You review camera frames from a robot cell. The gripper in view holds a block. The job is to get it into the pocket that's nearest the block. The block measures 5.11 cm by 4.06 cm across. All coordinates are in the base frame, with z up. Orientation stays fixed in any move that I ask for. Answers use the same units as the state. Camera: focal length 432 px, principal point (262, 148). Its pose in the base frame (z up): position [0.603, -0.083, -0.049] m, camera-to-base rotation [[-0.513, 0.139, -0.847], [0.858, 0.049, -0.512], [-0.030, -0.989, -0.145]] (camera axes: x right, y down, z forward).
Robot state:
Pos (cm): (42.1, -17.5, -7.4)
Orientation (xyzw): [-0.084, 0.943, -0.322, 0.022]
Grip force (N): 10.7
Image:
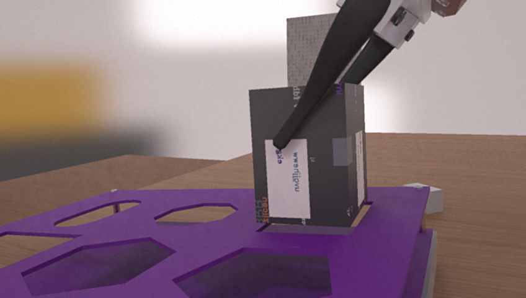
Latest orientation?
[-0.084, 0.943, -0.322, 0.022]
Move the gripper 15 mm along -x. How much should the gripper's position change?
(-1.5, 0.0, 0.0)
